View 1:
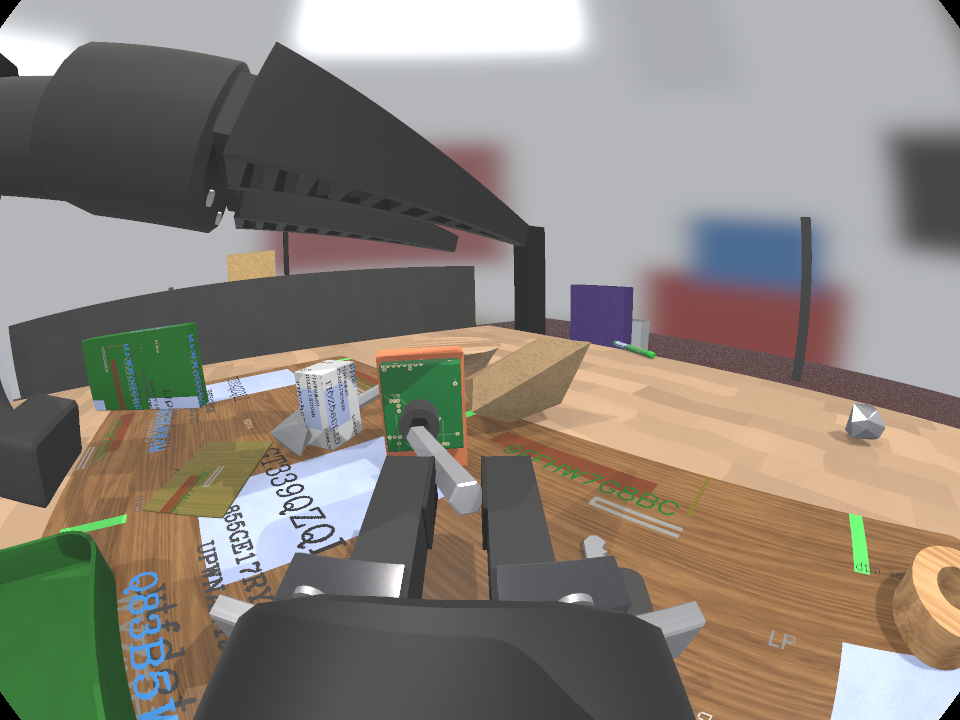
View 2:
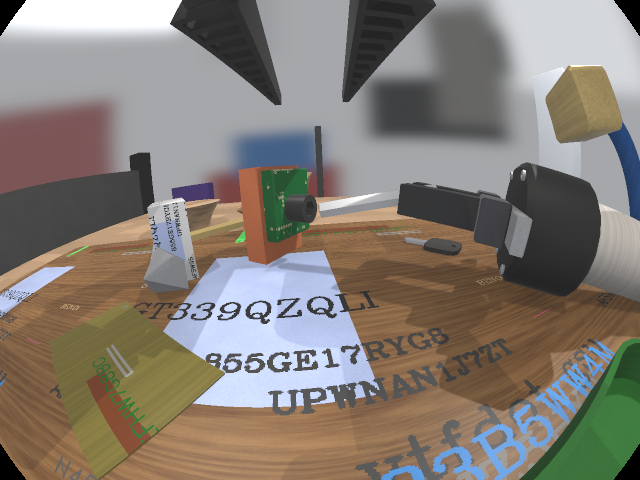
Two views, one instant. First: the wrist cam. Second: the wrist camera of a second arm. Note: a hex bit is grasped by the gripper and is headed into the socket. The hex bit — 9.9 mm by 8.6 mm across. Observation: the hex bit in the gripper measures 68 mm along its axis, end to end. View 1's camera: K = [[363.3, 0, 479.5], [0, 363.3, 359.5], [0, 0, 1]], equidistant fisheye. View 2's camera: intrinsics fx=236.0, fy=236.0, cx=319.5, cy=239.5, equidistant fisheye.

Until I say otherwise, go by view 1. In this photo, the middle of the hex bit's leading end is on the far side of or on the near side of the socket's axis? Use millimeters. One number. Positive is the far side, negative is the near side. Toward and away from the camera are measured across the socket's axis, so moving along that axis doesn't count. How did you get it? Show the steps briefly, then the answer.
View 1: leading end at [417, 436], socket at [419, 427]
View 2: leading end at [320, 210], socket at [310, 208]
Let g be the gap along the axis, d the offset away from view 1's camera, and s the offset to the right in view 1
s ≈ -0.7 mm
In view 1 it looks 3.6 mm out along the axis: 0.4 g + 0.92 d + 0.01 s = 3.6
In view 2 it looks 6.5 mm out along the axis: 0.86 g + 0.04 d + 0.52 s = 6.5
Solving: g = 8.0 mm, d = 0.5 mm
Answer: 0.5
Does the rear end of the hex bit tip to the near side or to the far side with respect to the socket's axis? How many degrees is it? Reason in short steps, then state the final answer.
Leading end at [417, 436]
50 mm back along its center line: [449, 476]
If it were straight, that would be at [415, 506]
The difference has a component of 28.3 px to the near side
At about 2.83 px/mm, that's 28.3 / 2.83 = 10.0 mm
Its rear end leans asin(10.0 / 50) = 12° that way, so its leading end points to the far side
Answer: 12° to the near side
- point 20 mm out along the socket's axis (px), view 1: [419, 448]
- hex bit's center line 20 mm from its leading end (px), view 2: [353, 204]
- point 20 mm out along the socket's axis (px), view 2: [339, 210]
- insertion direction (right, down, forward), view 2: [-0.88, -0.10, 0.47]
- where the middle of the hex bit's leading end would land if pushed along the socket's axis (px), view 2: [309, 209]
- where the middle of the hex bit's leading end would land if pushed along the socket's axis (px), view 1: [418, 428]
